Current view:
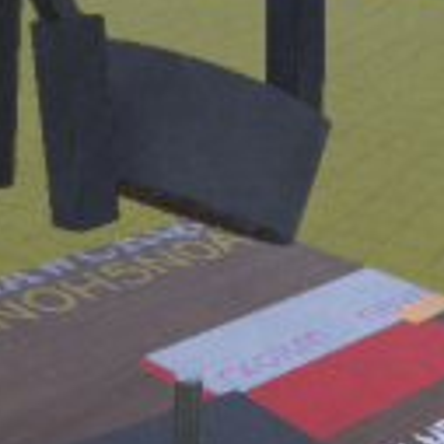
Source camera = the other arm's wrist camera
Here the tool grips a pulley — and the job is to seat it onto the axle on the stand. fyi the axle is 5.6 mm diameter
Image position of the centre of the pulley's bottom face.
(174, 208)
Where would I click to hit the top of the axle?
(189, 372)
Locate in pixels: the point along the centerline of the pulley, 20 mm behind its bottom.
(209, 94)
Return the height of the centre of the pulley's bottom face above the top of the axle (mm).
32.2 mm
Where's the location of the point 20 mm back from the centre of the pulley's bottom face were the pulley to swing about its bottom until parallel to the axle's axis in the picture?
(178, 90)
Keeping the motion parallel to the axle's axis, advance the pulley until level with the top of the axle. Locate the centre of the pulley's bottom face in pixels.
(170, 371)
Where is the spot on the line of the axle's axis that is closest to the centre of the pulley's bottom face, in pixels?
(195, 209)
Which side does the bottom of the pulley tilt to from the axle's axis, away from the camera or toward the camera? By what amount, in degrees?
Toward, 23 degrees
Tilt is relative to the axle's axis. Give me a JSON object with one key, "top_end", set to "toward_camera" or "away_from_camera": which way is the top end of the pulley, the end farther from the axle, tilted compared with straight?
{"top_end": "away_from_camera"}
